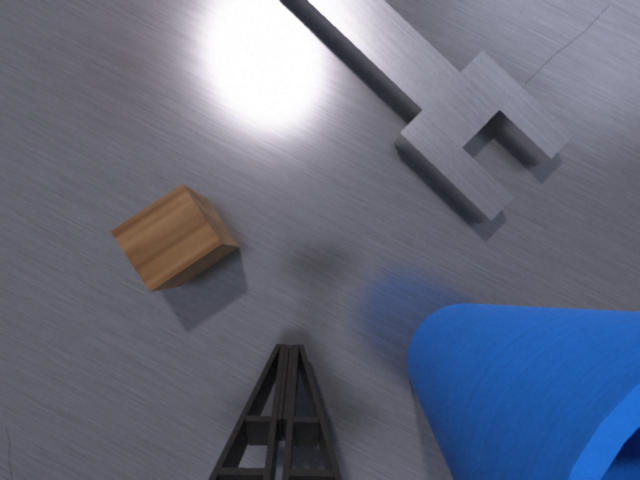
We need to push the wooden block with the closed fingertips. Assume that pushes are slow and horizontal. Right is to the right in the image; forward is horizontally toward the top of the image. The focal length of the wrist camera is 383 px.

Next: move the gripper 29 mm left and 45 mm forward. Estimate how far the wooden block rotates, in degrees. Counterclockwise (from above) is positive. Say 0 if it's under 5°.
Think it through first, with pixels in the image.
The push goes from [290, 355] to [214, 235].
In the image, it goes mostly up.
The center of mass is at [181, 239].
The push's line passes right of the center of mass.
Pushing up, right of the center of mass, turns it counterclockwise.
Answer: 30

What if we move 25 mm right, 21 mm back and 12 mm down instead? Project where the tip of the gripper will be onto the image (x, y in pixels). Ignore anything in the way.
[354, 402]

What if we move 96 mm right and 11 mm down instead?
[532, 348]

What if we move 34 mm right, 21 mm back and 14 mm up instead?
[389, 429]
